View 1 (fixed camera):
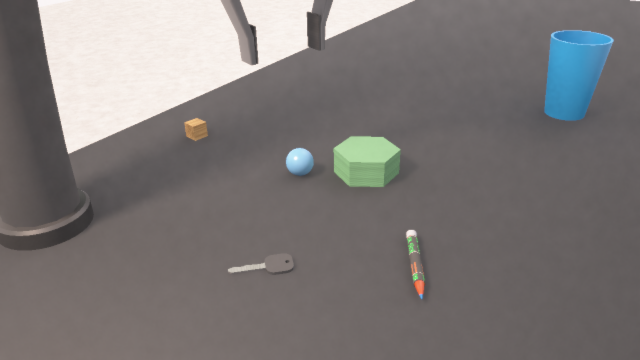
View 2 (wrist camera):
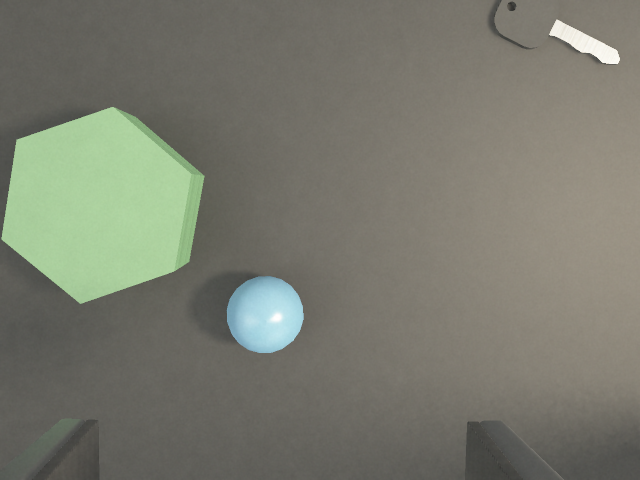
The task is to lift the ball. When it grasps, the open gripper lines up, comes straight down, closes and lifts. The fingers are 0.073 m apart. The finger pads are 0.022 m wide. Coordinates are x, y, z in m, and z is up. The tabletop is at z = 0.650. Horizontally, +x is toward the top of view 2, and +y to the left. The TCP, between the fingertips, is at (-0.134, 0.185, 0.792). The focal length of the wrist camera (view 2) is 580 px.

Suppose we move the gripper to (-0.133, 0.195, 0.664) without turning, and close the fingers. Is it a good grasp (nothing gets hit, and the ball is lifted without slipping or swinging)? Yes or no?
Yes

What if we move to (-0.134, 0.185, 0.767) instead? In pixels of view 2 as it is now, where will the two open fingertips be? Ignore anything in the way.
(136, 420) and (434, 421)

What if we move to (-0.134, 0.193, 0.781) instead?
(81, 447) and (415, 448)

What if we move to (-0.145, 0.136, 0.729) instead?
(330, 403) and (560, 404)
